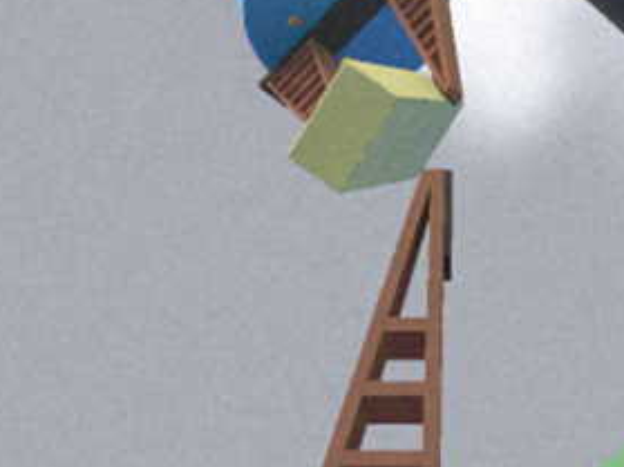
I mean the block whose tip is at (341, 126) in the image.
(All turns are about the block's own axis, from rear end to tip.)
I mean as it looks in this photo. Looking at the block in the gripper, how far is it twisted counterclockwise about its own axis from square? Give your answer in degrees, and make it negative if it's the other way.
13
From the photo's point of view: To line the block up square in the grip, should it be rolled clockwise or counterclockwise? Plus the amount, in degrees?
13 degrees clockwise
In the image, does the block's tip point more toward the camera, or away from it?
Toward
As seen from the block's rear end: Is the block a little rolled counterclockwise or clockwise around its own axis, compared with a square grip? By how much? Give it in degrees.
13 degrees clockwise
